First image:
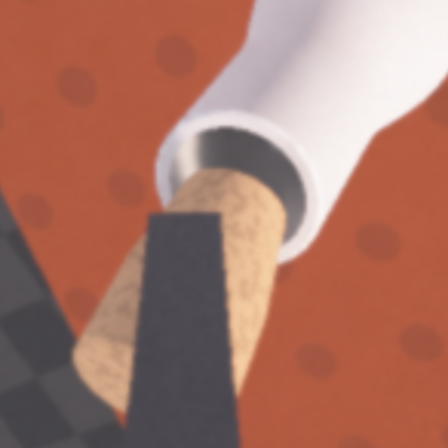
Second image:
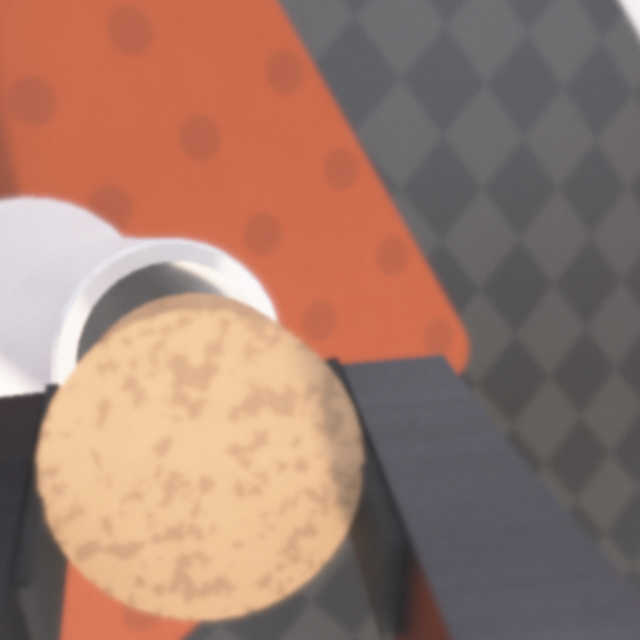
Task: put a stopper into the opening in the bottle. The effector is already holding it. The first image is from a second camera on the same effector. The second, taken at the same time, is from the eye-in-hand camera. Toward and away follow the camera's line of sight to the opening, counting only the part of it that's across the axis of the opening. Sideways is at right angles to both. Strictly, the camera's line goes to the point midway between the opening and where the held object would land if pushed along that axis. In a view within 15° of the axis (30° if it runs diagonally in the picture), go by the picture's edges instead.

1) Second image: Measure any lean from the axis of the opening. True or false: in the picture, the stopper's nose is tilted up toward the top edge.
True
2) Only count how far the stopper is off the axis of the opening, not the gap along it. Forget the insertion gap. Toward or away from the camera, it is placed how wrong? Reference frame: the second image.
Too far away from the camera
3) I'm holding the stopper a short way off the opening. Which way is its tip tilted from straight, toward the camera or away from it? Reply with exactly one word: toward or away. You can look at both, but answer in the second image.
away
